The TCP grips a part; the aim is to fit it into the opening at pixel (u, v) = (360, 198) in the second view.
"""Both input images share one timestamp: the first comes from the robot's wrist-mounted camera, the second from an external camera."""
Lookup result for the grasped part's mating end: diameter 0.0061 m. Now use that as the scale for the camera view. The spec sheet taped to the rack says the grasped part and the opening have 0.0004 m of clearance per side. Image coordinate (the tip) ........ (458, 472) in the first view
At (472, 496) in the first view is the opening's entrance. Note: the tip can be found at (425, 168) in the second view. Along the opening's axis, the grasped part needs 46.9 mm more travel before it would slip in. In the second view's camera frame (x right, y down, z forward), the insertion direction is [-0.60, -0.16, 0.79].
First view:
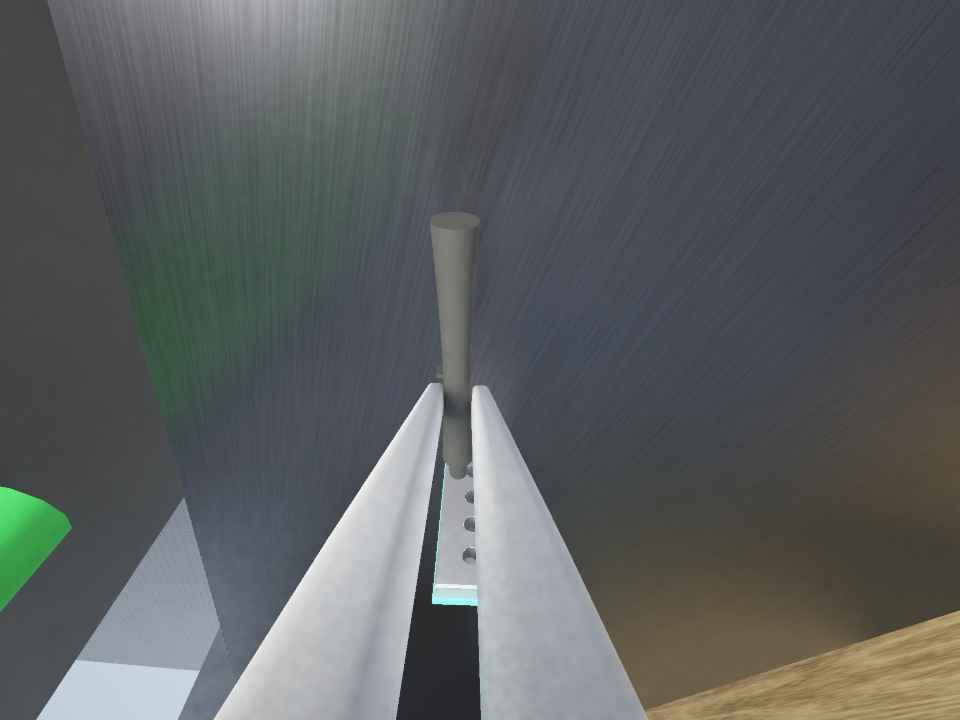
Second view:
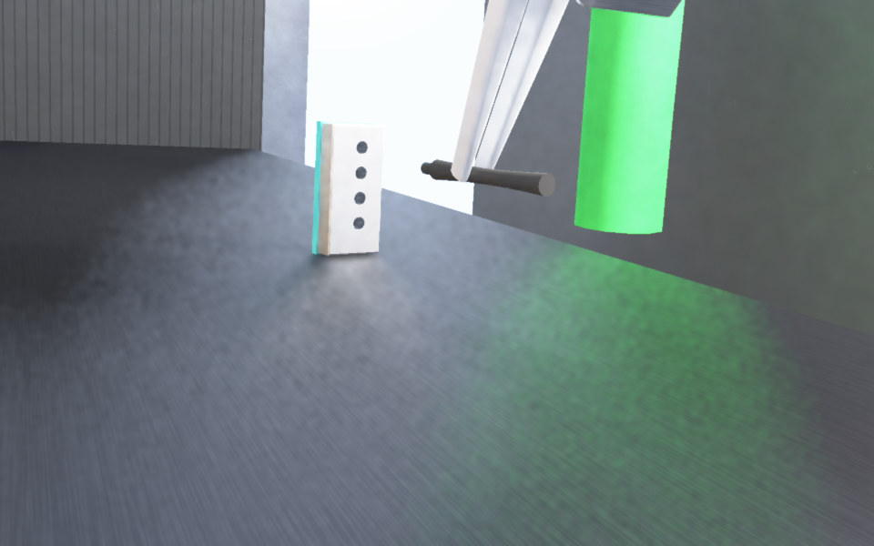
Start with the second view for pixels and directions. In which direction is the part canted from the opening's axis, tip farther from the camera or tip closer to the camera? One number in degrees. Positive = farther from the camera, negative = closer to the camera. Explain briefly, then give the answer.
Tip at (425, 168)
50 mm back along its center line: (493, 177)
If it were straight, that would be at (490, 177)
The difference has a component of 2.9 px farther from the camera
At about 1.71 px/mm, that's 2.9 / 1.71 = 1.7 mm
Its rear end leans asin(1.7 / 50) = 2° that way, so its tip points closer to the camera
Answer: -2

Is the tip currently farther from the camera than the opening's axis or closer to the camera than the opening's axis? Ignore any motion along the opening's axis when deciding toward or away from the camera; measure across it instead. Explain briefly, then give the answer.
The second view: tip at (425, 168), opening at (360, 198)
The first view: tip at (458, 472), opening at (472, 496)
Let g be the gap along the axis, d the offset away from the second view's camera, and s the offset downward in the second view
s ≈ -20.4 mm
In the second view it looks 28.2 mm out along the axis: 0.55 g + 0.84 d + 0.03 s = 28.2
In the first view it looks -5.5 mm across the axis (right is positive): -1.0 d + 0.09 s = -5.5
Solving: g = 46.8 mm, d = 3.7 mm
Answer: Farther
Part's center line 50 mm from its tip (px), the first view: (456, 355)
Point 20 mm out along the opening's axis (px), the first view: (475, 470)
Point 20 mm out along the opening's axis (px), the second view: (381, 202)
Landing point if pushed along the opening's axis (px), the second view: (372, 160)
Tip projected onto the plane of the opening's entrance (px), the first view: (455, 538)
